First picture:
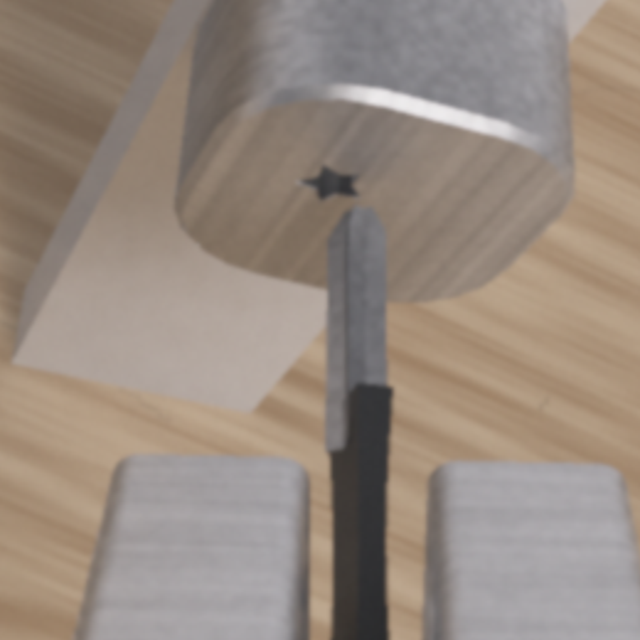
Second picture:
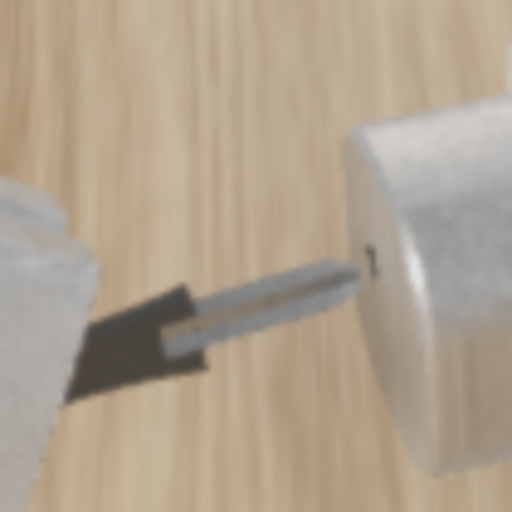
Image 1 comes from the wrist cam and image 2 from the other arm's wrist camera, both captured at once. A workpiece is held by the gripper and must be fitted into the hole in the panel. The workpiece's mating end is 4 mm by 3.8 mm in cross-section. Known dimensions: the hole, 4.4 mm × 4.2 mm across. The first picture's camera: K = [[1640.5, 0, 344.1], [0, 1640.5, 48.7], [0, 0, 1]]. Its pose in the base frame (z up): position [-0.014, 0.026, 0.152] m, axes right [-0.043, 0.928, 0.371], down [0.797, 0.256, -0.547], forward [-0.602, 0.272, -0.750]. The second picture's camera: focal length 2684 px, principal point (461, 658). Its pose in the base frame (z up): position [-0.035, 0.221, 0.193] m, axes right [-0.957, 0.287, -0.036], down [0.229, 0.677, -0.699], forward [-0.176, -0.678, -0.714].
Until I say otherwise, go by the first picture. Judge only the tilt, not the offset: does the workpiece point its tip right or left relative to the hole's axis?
Left
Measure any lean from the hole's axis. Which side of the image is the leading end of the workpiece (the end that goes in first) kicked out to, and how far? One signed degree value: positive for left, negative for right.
2°
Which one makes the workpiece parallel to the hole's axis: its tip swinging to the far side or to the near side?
Far side
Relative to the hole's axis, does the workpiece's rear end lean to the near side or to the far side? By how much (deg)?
5 degrees to the far side
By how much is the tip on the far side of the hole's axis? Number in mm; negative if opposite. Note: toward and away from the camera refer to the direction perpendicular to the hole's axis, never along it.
0.6
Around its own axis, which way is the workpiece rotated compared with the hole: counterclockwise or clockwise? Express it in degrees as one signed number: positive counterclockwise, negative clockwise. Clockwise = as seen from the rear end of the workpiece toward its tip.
6
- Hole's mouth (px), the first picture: (332, 184)
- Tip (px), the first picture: (360, 211)
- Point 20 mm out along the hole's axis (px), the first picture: (316, 476)
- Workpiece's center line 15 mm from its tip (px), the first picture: (359, 434)
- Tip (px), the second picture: (358, 276)
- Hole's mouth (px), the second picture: (371, 259)
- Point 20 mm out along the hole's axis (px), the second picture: (118, 312)
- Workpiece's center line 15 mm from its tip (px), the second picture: (172, 334)
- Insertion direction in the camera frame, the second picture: [0.96, -0.23, 0.18]
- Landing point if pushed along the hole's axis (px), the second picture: (378, 272)
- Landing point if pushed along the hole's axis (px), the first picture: (360, 190)
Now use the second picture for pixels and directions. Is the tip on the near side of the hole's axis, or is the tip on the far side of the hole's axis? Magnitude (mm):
1.6 mm to the near side
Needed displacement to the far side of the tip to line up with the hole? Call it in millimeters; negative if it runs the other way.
1.6
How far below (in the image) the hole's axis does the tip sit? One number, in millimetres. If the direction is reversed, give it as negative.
1.1
